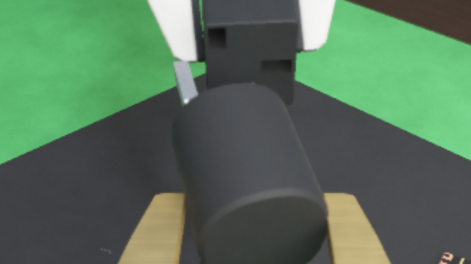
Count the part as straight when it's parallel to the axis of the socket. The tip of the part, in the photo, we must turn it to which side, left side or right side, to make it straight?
right

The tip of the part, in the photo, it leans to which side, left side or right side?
left

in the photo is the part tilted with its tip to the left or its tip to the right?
left

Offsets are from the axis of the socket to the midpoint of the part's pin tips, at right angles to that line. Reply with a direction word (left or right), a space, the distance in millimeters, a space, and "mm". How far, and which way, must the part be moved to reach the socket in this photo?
right 11.0 mm

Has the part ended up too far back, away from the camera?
Yes
